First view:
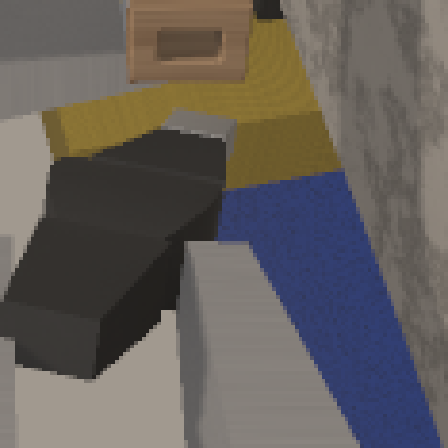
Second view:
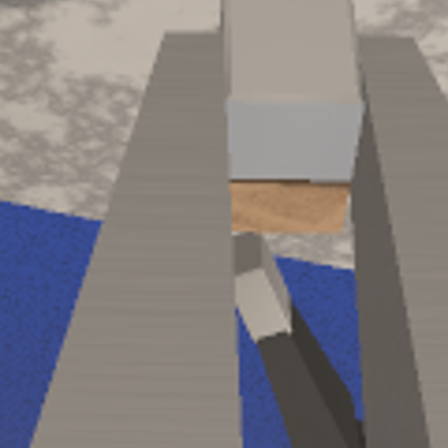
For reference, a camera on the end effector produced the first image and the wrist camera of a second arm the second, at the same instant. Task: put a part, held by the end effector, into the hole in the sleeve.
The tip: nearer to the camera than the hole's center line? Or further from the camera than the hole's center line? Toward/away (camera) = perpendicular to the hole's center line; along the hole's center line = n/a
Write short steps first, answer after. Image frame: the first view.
The first view: tip at [204, 130], hole at [190, 46]
The second view: tip at [242, 252], hole at [275, 172]
Let g be the gap along the axis, d the offset away from the first view's camera, and s the offset to the right in the first view
s ≈ 0.1 mm
In the first view it looks 12.8 mm out along the axis: 0.58 g + 0.81 d = 12.8
In the second view it looks -3.1 mm across the axis (right is positive): -1.0 d + 0.07 s = -3.1
Solving: g = 17.7 mm, d = 3.1 mm
Answer: further
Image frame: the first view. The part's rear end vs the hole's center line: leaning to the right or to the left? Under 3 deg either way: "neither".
left
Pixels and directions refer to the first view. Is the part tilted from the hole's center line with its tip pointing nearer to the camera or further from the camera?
further
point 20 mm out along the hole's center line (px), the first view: [203, 123]
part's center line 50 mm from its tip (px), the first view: [132, 227]
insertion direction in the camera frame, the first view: [-0.02, -0.66, 0.75]
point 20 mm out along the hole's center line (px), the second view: [264, 267]
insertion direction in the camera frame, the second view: [0.05, -0.70, -0.71]
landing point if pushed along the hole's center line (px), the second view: [250, 167]
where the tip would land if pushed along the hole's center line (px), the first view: [193, 62]
